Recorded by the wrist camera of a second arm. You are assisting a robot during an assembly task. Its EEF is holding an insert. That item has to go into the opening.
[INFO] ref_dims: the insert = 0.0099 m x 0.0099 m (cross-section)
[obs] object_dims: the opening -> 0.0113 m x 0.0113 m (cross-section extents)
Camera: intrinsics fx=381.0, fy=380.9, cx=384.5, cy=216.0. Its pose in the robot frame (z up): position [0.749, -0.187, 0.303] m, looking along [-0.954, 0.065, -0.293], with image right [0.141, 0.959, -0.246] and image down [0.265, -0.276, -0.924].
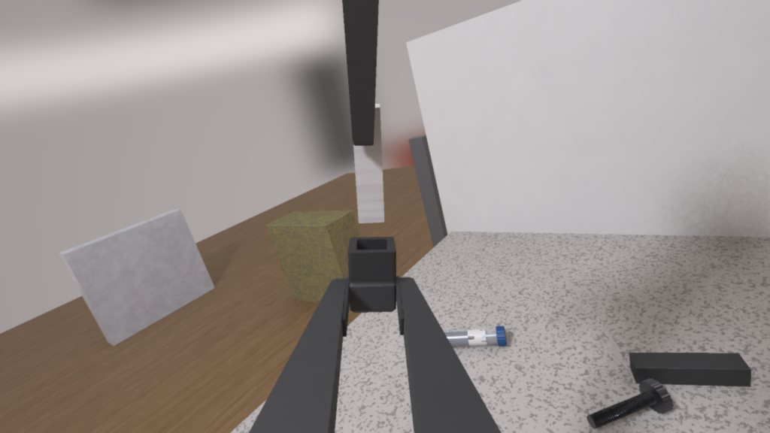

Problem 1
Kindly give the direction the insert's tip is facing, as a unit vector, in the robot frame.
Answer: [-0.13, -0.20, -0.97]

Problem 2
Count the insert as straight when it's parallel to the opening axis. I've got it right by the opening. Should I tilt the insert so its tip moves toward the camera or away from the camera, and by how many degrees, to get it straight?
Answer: Tip toward the camera, 8°

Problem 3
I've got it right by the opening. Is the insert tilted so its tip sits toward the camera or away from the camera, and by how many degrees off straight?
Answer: Tip away from the camera, 8°

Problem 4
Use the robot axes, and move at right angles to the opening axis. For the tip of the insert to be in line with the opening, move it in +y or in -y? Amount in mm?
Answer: 1.4 mm -y

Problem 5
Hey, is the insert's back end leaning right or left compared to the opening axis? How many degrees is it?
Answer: 2 degrees left

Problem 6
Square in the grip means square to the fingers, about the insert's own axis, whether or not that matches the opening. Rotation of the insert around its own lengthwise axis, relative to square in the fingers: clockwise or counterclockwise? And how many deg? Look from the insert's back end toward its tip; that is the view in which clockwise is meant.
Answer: 0 degrees

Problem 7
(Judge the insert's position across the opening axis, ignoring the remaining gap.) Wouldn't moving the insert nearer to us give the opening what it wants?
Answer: Yes

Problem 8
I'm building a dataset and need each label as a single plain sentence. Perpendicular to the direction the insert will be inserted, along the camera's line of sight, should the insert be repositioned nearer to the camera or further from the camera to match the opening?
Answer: It should be repositioned nearer to the camera.

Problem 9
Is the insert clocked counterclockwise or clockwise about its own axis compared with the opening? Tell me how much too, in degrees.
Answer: 0 degrees

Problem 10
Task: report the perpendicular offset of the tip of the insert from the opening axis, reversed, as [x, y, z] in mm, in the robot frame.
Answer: [13.5, -1.4, 0.3]
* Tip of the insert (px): (371, 217)
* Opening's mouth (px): (372, 244)
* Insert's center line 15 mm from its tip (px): (369, 181)
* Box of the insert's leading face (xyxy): [358, 212, 384, 223]
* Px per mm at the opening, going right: 2.7
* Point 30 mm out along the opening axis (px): (370, 162)
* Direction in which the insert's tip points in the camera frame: [0.03, 0.92, 0.40]
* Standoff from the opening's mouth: 6.4 mm
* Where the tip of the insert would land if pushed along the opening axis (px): (371, 232)
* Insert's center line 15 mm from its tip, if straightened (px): (370, 180)
